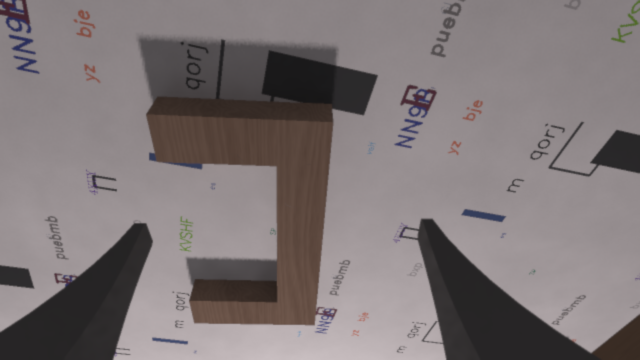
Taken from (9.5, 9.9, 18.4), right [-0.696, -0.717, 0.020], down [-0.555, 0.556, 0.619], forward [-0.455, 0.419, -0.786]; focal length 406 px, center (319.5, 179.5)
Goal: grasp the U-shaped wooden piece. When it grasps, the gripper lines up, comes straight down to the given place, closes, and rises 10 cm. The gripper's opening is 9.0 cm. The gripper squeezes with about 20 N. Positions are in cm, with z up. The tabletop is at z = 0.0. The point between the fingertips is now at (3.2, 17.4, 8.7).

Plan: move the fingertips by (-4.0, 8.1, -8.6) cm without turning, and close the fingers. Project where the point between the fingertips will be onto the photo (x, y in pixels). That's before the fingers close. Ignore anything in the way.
(250, 229)

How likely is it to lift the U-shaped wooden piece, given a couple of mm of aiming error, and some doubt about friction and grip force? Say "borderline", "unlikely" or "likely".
borderline

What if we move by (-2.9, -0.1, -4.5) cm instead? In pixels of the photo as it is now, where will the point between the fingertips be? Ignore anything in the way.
(338, 189)

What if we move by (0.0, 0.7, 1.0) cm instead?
(268, 263)

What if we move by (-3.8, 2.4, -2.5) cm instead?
(313, 258)

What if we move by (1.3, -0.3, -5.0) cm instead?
(272, 124)

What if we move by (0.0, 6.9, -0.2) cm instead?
(170, 310)

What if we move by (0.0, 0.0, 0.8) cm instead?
(283, 248)

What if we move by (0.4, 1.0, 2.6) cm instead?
(247, 304)

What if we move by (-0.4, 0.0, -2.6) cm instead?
(295, 186)
